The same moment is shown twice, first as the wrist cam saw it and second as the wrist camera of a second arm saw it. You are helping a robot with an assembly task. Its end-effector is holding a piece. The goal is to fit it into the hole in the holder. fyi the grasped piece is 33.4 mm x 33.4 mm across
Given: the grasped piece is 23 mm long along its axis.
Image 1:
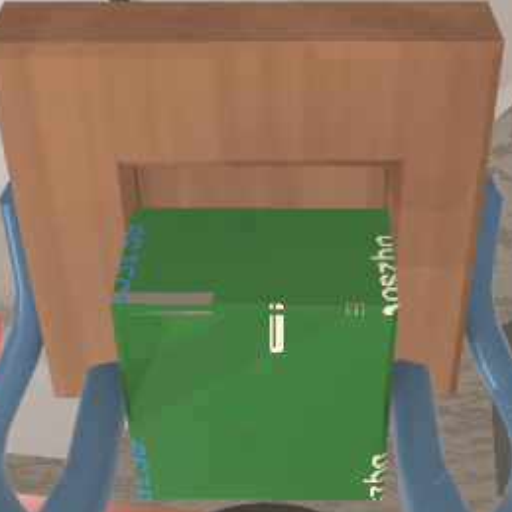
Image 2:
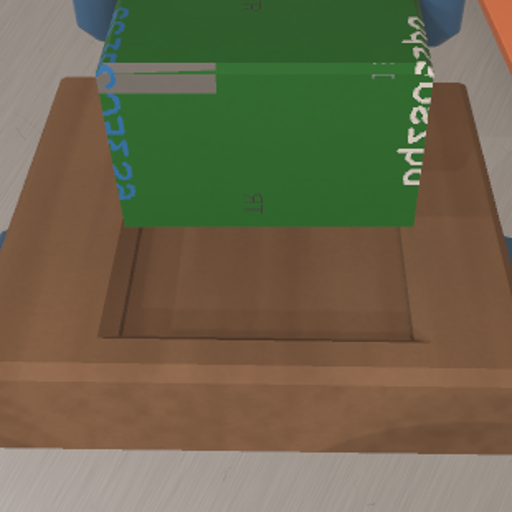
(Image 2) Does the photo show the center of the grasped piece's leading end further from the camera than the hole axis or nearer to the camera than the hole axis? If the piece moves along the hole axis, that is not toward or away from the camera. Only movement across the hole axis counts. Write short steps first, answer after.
Image 2: leading end at (272, 142), hole at (269, 224)
Image 1: leading end at (263, 306), hole at (263, 279)
Let g be the gap along the axis, d the offset away from image 2's camera, and s the offset to the right in image 2
s ≈ 0.3 mm
In image 2 it looks 10.7 mm out along the axis: 0.73 g + 0.69 d = 10.7
In image 1 it looks 3.8 mm out along the axis: 0.58 g - 0.82 d - 0.05 s = 3.8
Solving: g = 11.4 mm, d = 3.4 mm
=> Further
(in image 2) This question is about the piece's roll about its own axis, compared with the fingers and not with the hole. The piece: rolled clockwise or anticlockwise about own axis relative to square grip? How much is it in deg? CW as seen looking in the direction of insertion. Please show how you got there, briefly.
Across its leading end, its midline runs from (150, 142) to (393, 142)
Square in the fingers, that would run from (150, 142) to (393, 142)
So it's rolled about 0°
=> 0°
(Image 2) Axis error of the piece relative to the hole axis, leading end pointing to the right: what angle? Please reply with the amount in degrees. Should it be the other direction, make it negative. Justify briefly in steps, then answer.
Leading end at (272, 142)
10 mm back along its center line: (270, 78)
If it were straight, that would be at (272, 77)
The difference has a component of 1.6 px to the left
At about 8.17 px/mm, that's 1.6 / 8.17 = 0.2 mm
Its rear end leans asin(0.2 / 10) = 1° that way, so its leading end points to the right
=> 1
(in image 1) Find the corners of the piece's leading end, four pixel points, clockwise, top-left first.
(141, 209), (381, 211), (369, 389), (161, 388)
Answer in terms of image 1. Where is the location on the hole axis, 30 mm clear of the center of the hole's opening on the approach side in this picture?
(260, 411)
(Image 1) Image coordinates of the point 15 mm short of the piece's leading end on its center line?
(259, 375)
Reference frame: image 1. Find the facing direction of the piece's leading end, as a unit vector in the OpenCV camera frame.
[0.01, -0.66, 0.75]
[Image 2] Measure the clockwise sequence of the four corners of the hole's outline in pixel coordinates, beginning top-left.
(152, 140), (391, 144), (416, 329), (116, 325)
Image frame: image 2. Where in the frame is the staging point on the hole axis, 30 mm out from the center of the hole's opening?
(269, 30)
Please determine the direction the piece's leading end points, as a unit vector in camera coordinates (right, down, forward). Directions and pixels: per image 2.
[0.01, 0.72, 0.70]
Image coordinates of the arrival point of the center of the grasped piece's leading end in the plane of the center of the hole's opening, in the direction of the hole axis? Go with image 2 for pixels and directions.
(272, 207)
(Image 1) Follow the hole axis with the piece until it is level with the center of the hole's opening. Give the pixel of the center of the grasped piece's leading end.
(264, 260)
